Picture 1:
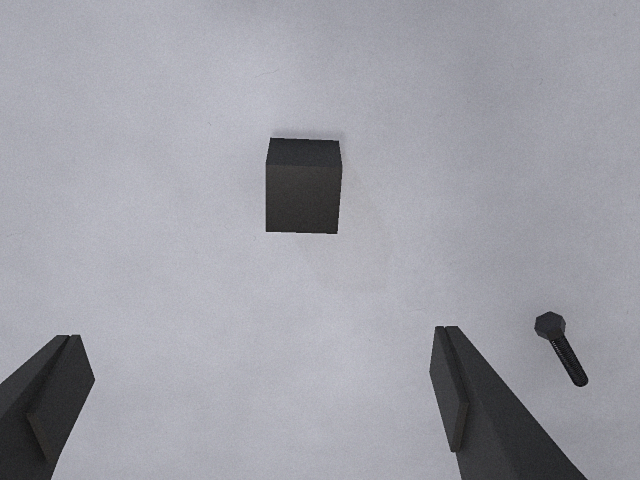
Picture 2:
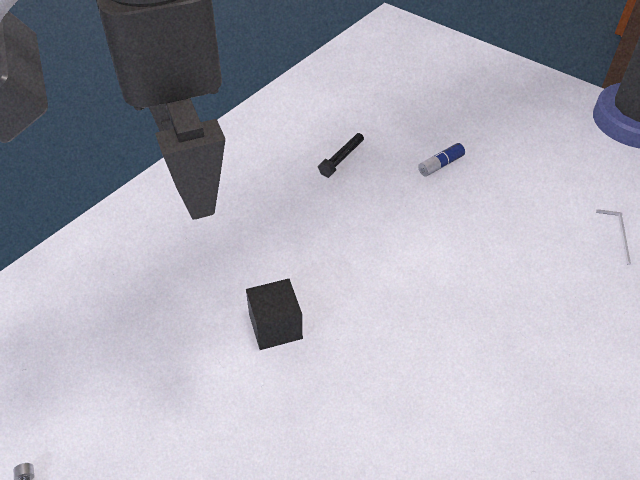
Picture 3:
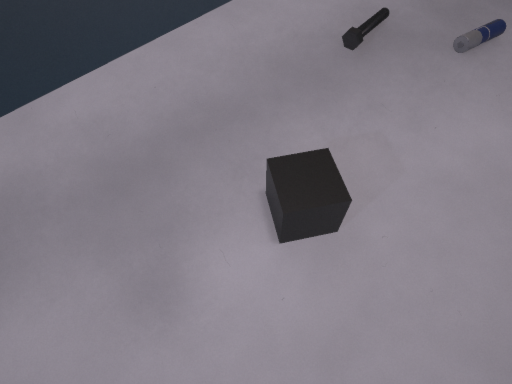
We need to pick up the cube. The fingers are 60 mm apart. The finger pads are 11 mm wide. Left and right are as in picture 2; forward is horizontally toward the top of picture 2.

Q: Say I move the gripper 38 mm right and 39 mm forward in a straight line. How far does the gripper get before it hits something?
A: All the way
